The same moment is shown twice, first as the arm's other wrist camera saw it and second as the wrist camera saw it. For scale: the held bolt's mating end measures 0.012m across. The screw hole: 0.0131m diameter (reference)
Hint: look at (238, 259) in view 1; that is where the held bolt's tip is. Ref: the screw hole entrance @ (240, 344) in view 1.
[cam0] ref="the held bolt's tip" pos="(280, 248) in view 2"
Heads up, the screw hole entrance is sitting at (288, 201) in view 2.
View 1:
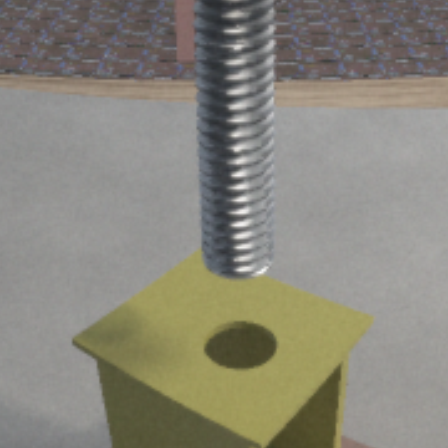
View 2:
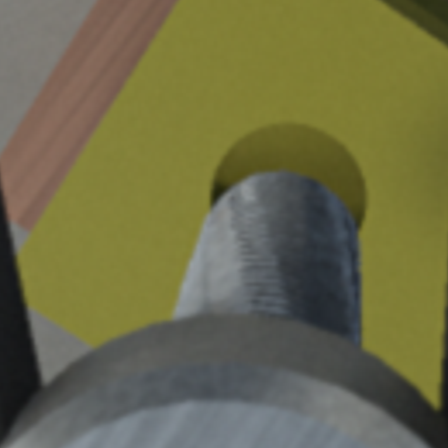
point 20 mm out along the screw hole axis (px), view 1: (238, 260)
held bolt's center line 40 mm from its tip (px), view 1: (234, 37)
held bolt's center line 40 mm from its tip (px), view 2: (259, 391)
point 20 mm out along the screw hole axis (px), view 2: (280, 253)
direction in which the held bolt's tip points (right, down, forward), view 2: [-0.01, -0.30, 0.95]
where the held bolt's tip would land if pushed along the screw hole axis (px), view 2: (288, 195)
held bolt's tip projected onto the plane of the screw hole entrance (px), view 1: (240, 346)
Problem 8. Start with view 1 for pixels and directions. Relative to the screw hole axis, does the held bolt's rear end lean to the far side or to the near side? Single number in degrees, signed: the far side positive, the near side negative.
-1
